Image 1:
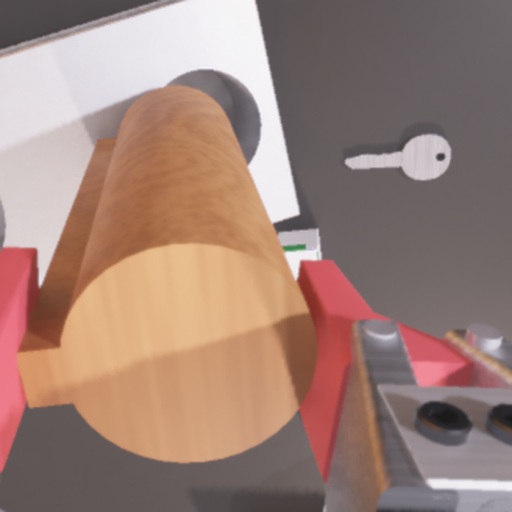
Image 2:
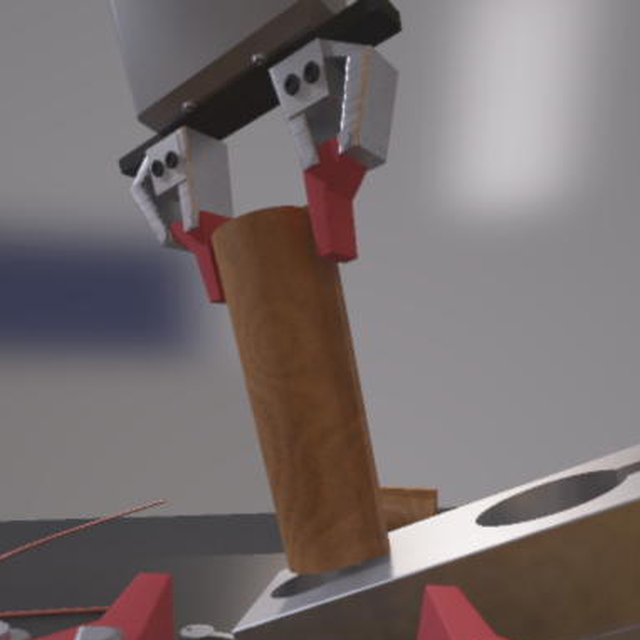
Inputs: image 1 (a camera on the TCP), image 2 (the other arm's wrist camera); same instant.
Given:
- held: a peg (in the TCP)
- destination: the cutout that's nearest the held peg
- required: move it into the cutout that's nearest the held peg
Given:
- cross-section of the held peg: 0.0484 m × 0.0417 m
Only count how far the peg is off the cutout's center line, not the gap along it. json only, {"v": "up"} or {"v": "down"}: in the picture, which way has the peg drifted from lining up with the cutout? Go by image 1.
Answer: {"v": "down"}

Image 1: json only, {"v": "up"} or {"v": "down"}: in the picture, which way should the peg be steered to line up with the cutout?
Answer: {"v": "up"}

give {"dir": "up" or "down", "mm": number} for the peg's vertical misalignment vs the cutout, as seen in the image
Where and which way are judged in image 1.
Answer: {"dir": "down", "mm": 3.8}

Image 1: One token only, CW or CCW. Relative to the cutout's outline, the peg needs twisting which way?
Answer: CCW

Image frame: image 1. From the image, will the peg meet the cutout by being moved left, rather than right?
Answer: No

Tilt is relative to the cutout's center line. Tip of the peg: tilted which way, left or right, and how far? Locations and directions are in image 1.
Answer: 8.5° to the right

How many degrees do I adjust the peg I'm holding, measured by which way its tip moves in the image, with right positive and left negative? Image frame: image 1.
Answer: -8.5°

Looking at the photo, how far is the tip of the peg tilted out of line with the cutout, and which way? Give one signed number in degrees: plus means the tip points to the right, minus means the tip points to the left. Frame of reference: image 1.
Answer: 8.5°

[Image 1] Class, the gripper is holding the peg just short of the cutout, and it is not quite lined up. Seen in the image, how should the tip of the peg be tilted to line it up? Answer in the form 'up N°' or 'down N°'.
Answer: down 4.5°

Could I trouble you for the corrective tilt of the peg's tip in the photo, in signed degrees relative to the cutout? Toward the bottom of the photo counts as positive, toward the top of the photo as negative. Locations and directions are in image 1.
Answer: +4.5°

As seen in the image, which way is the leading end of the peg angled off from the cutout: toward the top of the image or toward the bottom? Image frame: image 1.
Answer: top
